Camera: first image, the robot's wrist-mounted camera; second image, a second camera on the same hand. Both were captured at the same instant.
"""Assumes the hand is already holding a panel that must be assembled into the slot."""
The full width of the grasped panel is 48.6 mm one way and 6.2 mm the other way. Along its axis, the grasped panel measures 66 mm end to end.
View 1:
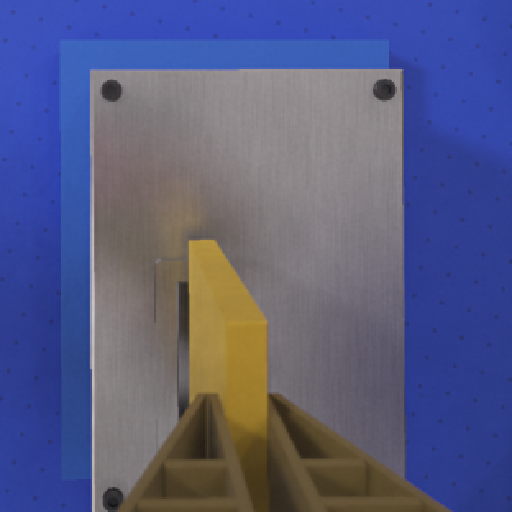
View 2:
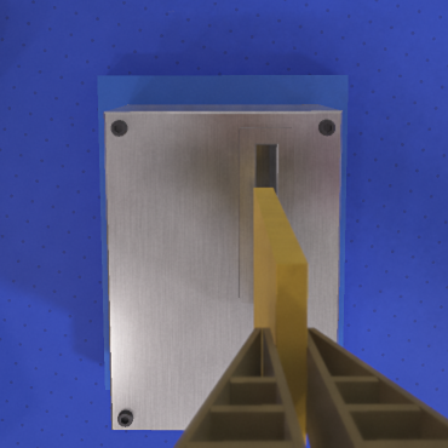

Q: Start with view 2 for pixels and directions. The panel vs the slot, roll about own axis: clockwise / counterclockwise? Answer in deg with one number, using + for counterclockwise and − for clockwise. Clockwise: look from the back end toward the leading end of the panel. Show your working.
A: Across its leading end, its midline runs from (253, 260) to (272, 260)
Matched to the slot, that would run from (253, 260) to (272, 260)
So it's rolled about 0°
=> 0
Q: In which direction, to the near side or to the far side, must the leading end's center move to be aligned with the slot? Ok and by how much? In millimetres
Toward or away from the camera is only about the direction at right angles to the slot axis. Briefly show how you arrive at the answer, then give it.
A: View 2: leading end at (263, 260), slot at (266, 216)
View 1: leading end at (202, 339), slot at (192, 380)
Let g be the gap along the axis, d the offset away from view 2's camera, and s the offset to the right in view 2
s ≈ -4.8 mm
In view 2 it looks 13.1 mm out along the axis: 0.29 g + 0.96 d + 0.05 s = 13.1
In view 1 it looks -8.5 mm out along the axis: 0.37 g - 0.93 d + 0.04 s = -8.5
Solving: g = 7.1 mm, d = 11.8 mm
=> near side, 11.8 mm
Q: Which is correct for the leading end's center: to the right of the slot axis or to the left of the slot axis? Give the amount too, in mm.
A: left, 4.8 mm
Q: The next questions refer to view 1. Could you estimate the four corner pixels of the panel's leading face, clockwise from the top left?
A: (188, 239), (214, 239), (215, 439), (189, 440)
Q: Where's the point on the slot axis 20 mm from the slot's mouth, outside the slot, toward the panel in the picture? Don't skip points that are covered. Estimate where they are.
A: (200, 415)
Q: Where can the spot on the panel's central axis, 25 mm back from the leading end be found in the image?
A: (214, 380)
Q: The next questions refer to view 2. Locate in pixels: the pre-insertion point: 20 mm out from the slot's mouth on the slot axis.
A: (272, 235)
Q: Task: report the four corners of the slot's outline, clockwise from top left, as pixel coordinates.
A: (256, 144), (277, 144), (276, 286), (255, 286)
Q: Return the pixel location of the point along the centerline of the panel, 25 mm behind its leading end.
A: (270, 293)
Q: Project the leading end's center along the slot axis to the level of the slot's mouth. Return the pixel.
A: (261, 252)
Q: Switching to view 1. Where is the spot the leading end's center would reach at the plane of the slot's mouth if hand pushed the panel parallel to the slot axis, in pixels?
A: (199, 330)
